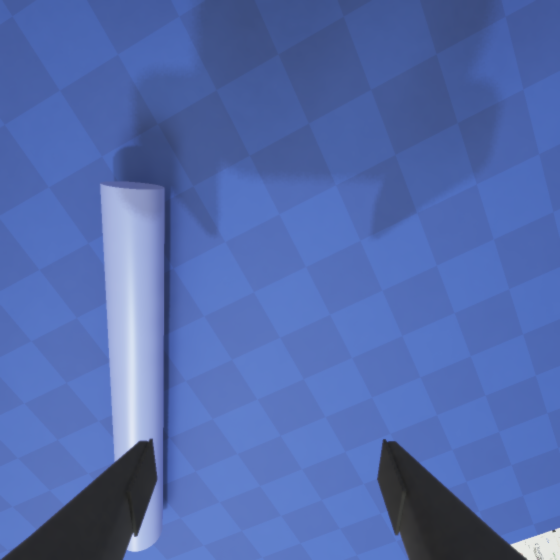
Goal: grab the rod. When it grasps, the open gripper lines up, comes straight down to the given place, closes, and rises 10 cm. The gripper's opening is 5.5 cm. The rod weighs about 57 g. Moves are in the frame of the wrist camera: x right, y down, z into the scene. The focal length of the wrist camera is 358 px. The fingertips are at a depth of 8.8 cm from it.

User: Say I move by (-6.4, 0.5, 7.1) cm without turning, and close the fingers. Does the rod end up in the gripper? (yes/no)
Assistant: yes

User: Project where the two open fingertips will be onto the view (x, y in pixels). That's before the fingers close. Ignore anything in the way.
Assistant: (66, 389) and (191, 390)
